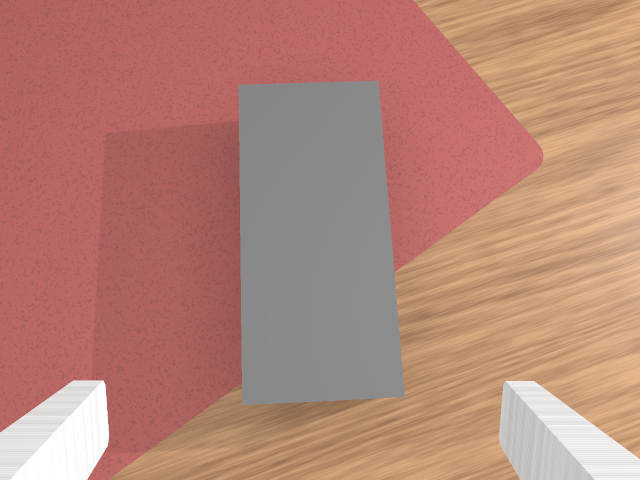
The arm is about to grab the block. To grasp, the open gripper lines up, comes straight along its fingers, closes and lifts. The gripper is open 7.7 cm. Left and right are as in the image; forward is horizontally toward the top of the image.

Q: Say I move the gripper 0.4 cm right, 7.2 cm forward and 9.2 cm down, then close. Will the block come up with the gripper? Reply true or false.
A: false

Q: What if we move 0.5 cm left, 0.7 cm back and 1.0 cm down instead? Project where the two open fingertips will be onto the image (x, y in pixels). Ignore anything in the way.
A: [96, 440] and [463, 440]

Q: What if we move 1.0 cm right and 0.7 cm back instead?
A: [154, 450] and [553, 450]

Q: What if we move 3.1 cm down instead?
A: [152, 401] and [456, 401]

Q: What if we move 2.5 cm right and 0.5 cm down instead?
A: [240, 408] and [610, 408]
